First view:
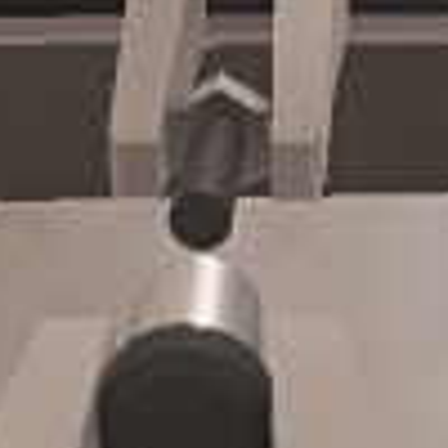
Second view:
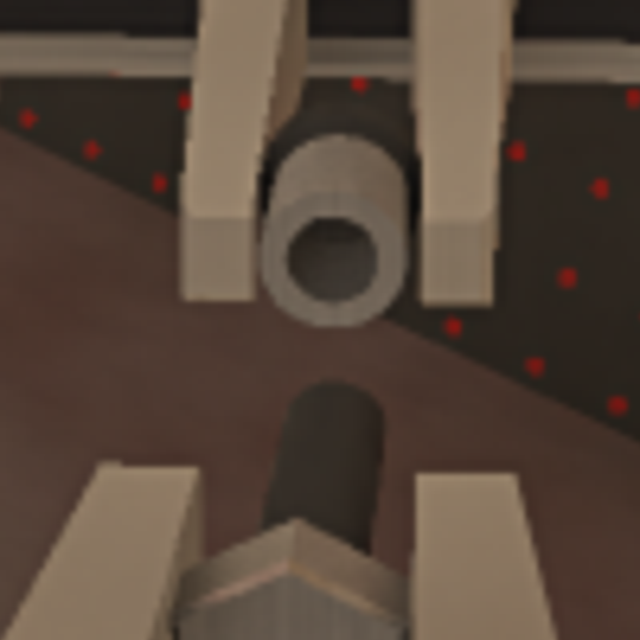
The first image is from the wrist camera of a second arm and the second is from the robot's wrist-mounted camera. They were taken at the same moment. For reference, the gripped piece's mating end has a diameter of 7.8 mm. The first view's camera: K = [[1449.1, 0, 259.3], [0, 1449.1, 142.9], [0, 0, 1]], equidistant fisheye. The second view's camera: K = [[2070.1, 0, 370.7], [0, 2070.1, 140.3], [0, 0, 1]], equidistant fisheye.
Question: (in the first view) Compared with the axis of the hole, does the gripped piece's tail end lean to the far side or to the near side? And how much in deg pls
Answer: 0°

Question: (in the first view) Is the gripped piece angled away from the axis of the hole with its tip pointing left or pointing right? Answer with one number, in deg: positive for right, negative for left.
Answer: -2

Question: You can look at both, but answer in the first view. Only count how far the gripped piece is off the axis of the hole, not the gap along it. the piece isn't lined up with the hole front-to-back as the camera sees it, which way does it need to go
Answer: forward, toward the camera

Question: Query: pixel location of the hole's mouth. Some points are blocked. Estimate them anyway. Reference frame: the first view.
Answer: (198, 314)

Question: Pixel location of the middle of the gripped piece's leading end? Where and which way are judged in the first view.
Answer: (199, 221)

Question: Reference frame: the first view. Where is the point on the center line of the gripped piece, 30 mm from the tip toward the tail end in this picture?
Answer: (219, 139)

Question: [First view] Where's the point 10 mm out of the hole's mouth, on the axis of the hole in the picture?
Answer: (203, 272)

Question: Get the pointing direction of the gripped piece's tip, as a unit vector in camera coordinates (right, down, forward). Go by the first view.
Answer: [-0.05, 0.33, -0.94]

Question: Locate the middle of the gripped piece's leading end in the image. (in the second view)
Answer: (335, 427)

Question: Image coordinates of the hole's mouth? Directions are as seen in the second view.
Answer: (332, 260)

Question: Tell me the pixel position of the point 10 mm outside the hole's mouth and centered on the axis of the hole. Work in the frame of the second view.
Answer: (327, 303)

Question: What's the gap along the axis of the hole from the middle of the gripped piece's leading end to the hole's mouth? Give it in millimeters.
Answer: 29.3 mm

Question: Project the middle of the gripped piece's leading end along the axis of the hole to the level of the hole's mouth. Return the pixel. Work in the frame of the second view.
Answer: (349, 283)

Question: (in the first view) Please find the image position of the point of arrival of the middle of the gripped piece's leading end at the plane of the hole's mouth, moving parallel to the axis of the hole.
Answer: (183, 334)

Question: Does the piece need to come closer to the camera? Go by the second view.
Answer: Yes.

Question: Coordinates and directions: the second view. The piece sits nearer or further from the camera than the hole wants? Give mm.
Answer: Further, 2.0 mm.
